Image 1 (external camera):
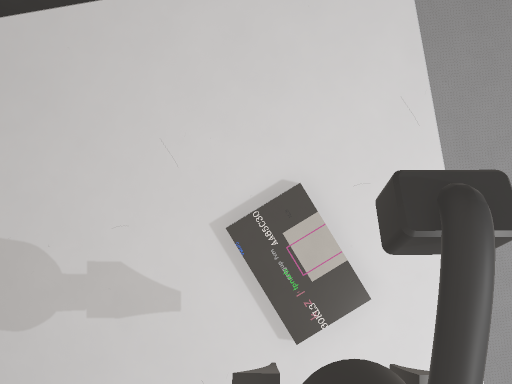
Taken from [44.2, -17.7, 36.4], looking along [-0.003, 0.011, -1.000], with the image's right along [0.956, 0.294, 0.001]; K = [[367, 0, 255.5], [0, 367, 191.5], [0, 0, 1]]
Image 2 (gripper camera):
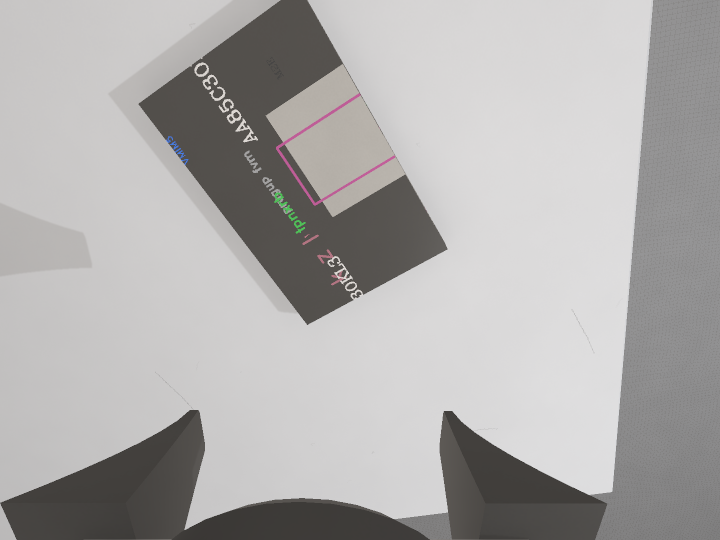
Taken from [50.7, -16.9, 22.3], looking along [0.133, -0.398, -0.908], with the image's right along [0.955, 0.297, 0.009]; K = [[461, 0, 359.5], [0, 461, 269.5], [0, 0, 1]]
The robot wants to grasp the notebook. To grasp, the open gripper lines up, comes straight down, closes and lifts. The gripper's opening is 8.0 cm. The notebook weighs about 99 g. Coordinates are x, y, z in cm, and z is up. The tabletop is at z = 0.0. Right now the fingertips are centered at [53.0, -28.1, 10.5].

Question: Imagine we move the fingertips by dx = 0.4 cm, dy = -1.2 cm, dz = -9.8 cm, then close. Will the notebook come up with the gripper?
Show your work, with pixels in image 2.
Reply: Open fingertips: [260, 313] and [408, 315]
Their height above the table: 0.7 cm
Way in: clear.
The fingers overlap it by 0.4 cm from their tips.
They meet a corner or a slope.
That's too steep for friction to hold.
Answer: No.

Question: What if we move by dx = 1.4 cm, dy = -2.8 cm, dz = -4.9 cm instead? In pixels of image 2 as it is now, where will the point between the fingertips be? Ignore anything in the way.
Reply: [341, 402]

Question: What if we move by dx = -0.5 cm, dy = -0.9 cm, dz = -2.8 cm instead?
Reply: [308, 391]

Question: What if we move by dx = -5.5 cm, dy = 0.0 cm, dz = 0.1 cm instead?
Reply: [155, 392]

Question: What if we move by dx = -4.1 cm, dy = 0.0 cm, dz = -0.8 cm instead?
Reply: [206, 384]

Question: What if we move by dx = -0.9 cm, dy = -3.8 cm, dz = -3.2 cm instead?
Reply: [283, 434]

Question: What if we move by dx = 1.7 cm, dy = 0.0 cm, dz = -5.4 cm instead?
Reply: [367, 349]

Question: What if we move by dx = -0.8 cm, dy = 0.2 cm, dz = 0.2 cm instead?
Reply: [301, 422]
